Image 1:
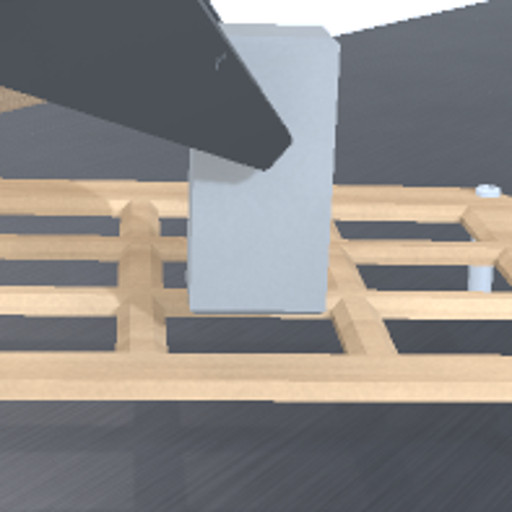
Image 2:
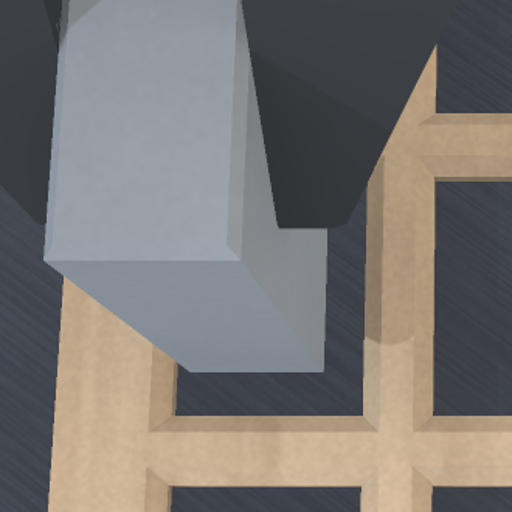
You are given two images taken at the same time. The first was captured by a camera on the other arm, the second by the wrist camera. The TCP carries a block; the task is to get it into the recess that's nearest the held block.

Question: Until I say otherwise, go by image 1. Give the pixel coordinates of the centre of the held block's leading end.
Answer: (253, 300)
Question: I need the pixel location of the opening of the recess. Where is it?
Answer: (254, 323)
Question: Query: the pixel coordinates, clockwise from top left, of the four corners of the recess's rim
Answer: (164, 299), (332, 301), (351, 349), (167, 347)
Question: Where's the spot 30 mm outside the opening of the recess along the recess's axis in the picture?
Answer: (263, 132)
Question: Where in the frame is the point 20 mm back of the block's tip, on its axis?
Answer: (258, 174)
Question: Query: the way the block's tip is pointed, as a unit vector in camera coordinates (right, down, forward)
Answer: [-0.04, 0.96, 0.26]
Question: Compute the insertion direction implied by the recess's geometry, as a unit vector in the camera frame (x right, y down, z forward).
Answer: [-0.04, 0.96, 0.26]
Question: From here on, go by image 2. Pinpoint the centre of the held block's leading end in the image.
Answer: (262, 279)
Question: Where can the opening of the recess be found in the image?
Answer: (268, 290)
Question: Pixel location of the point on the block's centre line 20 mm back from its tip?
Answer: (217, 218)
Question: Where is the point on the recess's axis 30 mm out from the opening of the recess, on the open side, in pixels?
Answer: (200, 198)
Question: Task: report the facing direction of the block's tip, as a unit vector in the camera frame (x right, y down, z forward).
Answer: [0.00, 0.18, 0.98]
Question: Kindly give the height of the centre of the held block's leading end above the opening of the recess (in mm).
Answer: 3.7
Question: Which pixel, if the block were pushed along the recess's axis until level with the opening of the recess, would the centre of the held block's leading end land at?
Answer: (268, 288)
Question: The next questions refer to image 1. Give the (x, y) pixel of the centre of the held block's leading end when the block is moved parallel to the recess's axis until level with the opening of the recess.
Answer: (252, 323)
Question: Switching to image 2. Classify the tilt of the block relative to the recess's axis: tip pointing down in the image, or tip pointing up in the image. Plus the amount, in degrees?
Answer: 0 degrees
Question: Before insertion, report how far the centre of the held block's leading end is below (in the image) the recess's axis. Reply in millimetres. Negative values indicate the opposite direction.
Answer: -0.2
